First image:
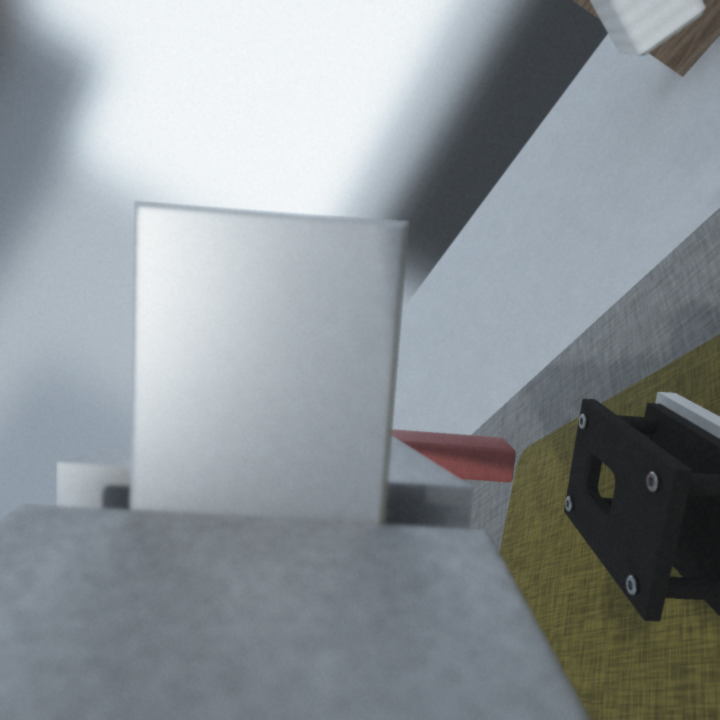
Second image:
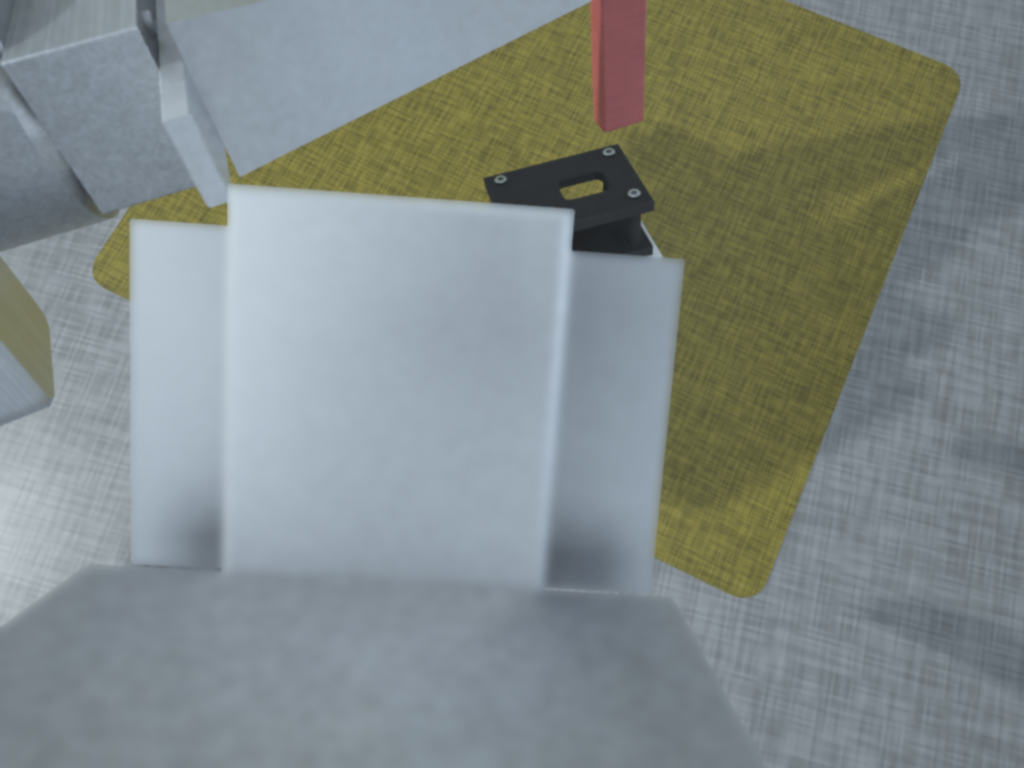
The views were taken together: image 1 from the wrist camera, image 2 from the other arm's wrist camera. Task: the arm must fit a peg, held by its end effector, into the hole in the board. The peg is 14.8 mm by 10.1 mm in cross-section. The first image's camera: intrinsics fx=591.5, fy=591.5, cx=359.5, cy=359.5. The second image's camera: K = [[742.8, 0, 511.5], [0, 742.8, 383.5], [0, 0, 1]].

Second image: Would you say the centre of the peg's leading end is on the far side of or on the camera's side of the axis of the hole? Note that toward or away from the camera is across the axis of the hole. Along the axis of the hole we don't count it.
far side
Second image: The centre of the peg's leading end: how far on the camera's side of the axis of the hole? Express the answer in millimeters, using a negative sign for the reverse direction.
-4
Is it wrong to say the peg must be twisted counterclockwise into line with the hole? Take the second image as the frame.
Yes
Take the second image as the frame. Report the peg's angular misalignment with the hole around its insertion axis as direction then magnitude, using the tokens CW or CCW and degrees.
CCW 4.9
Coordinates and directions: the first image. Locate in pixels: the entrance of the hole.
(598, 484)
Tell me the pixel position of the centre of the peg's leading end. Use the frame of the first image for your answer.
(507, 459)
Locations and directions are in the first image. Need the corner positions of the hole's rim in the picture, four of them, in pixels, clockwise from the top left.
(589, 452), (615, 476), (607, 519), (583, 490)
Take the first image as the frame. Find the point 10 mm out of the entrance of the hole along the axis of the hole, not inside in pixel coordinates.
(562, 482)
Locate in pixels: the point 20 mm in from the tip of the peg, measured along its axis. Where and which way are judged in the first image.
(441, 454)
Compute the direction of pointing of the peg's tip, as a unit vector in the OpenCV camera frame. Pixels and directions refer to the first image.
[1.00, 0.08, 0.03]
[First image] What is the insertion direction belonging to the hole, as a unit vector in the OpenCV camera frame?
[1.00, 0.07, 0.03]
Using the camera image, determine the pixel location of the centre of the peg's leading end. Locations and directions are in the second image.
(618, 120)
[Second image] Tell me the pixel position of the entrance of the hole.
(583, 184)
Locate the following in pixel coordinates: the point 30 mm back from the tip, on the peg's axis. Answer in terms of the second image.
(618, 32)
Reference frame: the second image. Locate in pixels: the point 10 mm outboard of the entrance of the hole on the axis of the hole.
(581, 160)
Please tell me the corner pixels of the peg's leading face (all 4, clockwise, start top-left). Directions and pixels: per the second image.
(593, 119), (631, 107), (643, 121), (604, 133)
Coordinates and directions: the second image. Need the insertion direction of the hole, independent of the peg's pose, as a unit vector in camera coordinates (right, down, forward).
[0.12, 0.63, 0.77]
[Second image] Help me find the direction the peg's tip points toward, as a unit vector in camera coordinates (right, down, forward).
[0.11, 0.62, 0.78]
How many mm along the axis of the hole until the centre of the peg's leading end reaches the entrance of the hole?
22 mm
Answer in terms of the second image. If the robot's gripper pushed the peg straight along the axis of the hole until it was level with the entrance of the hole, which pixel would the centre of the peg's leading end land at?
(619, 175)
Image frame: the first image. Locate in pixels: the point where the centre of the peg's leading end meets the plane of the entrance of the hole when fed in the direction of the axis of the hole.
(580, 463)
